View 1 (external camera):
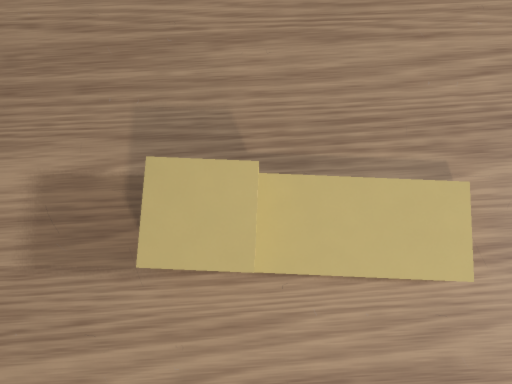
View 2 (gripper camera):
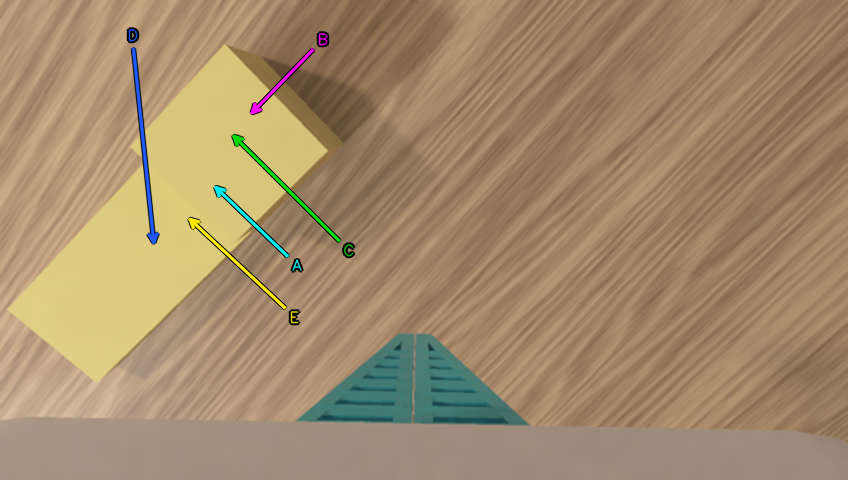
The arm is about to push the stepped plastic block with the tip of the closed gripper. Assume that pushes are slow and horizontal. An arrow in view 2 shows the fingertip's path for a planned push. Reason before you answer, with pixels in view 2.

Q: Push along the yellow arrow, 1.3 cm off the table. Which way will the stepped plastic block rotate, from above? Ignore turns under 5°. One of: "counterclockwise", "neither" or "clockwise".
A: Center of mass: [195, 202]
Path: [284, 307] to [190, 219]
Looking along the push, its line passes 0.8 cm left of the center of mass.
Pushing on the left turns it clockwise.
Answer: clockwise
